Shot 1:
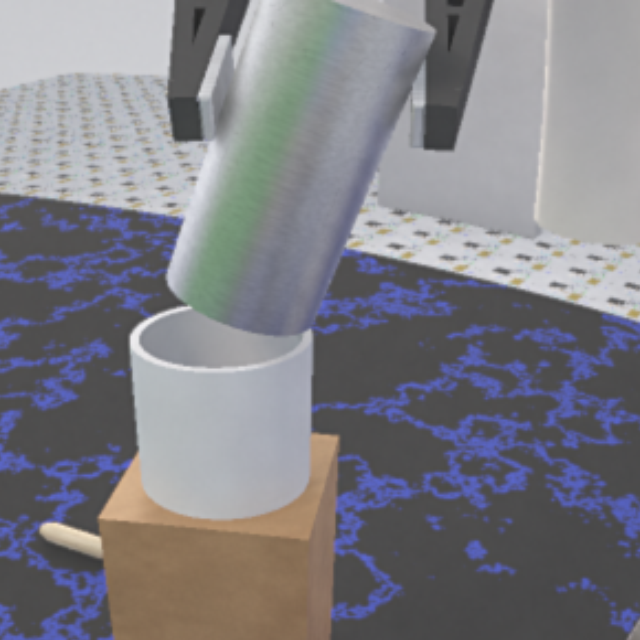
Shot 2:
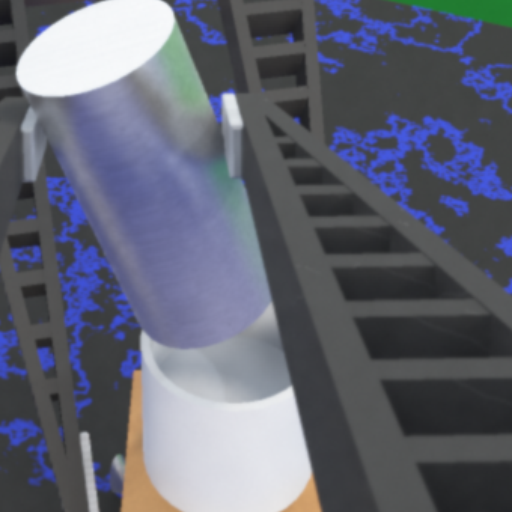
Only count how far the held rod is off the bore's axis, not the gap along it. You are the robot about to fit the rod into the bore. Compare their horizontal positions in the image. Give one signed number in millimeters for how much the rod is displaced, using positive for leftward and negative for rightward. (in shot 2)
+3.9 mm
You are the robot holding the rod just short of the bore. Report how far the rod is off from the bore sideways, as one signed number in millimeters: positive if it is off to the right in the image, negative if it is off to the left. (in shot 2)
-3.9 mm
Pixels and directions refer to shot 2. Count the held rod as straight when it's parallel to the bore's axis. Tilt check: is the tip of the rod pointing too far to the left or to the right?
right
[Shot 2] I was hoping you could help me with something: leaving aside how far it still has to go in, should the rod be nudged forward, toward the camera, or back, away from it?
forward
